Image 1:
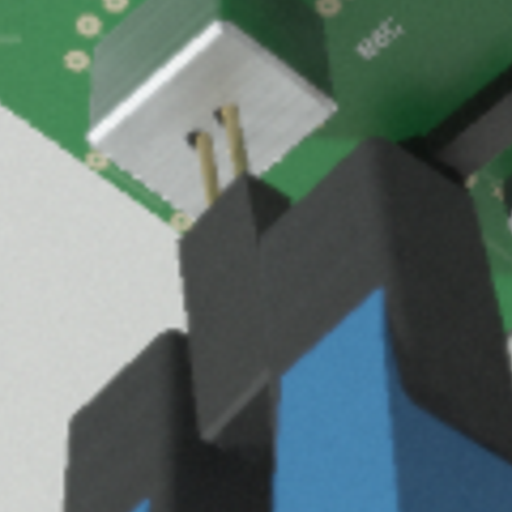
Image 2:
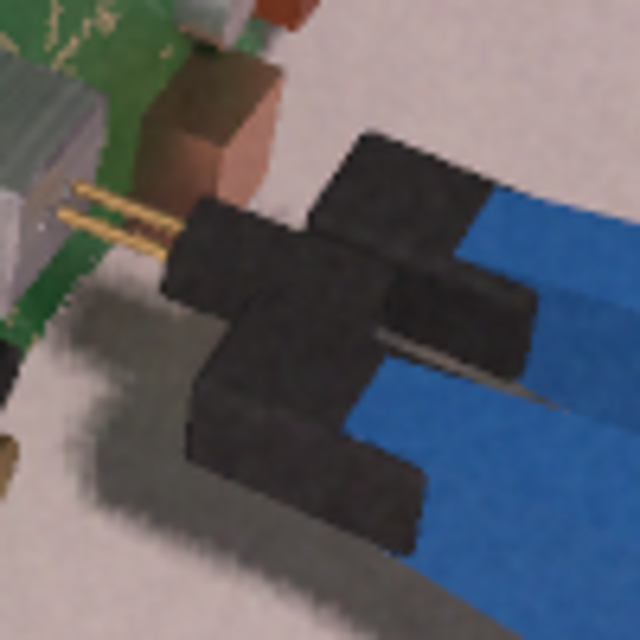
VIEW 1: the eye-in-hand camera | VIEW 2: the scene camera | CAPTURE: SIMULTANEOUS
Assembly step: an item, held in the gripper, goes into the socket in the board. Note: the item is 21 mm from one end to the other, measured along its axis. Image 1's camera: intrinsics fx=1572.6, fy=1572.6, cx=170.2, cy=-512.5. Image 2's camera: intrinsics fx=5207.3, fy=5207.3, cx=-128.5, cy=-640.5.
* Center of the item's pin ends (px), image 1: [217, 124]
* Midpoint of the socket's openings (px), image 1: [211, 128]
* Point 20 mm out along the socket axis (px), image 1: [224, 421]
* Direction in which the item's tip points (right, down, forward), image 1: [-0.09, -0.30, 0.95]
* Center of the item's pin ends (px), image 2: [67, 199]
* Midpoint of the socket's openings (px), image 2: [58, 205]
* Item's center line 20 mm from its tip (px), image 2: [368, 317]
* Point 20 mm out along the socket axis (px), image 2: [350, 332]
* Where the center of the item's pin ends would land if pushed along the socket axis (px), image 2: [63, 197]
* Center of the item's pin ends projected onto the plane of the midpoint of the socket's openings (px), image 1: [217, 120]
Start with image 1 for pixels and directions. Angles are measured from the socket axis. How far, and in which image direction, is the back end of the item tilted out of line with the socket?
5° to the right
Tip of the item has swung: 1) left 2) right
1
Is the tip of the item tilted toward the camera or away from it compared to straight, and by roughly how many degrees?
Away from the camera, 2°
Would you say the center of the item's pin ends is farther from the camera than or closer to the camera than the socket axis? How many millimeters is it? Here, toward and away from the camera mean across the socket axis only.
Closer, 1 mm
